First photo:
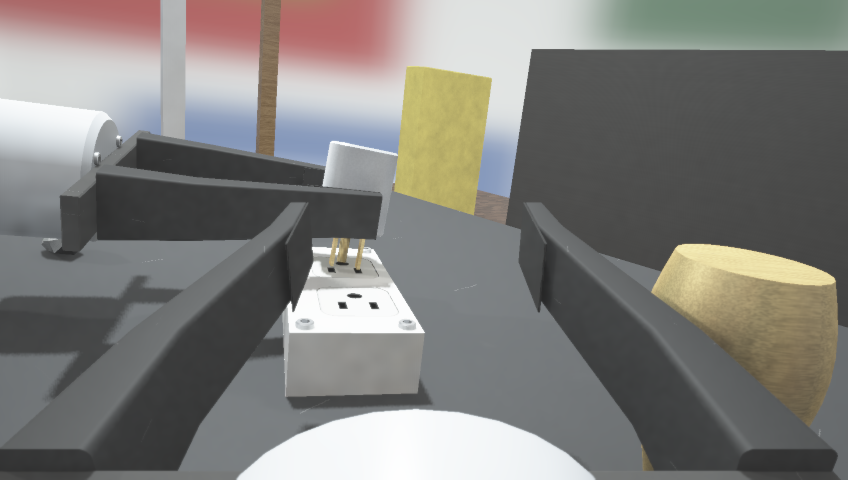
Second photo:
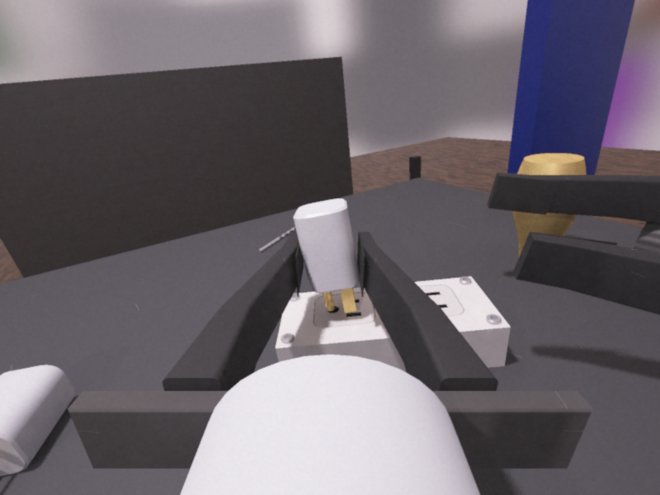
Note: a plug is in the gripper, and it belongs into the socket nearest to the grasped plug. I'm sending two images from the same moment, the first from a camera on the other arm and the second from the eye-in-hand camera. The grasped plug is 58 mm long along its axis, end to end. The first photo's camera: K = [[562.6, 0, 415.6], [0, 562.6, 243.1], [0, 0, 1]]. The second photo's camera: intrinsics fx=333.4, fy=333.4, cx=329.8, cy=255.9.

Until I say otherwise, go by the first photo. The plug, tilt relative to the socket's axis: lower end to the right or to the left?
Left
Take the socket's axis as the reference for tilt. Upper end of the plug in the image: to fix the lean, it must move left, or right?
left
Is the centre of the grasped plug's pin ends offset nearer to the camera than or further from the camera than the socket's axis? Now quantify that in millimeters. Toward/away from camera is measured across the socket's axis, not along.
Further, 1.3 mm
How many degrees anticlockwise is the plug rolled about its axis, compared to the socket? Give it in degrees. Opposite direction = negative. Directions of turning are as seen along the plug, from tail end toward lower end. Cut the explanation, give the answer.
0
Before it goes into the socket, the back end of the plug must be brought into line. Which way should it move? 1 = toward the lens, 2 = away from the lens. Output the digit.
1
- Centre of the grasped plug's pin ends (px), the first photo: (342, 264)
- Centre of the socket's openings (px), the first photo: (343, 267)
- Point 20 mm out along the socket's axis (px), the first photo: (346, 227)
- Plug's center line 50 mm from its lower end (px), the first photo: (361, 163)
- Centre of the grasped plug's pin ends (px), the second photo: (341, 307)
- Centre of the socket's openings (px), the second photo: (343, 308)
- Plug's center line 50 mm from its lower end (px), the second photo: (323, 221)
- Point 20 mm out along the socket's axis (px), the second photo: (340, 277)
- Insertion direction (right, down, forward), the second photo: [0.11, 0.89, 0.43]
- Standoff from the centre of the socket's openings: 0.9 mm
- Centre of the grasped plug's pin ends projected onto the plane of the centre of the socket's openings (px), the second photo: (341, 309)
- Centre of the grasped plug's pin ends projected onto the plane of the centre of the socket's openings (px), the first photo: (342, 266)
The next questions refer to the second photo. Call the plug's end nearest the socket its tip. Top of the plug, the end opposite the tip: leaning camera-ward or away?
Away
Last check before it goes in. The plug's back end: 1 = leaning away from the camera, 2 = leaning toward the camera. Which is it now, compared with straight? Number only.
1
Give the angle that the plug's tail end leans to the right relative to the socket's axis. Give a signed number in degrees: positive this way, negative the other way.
-4
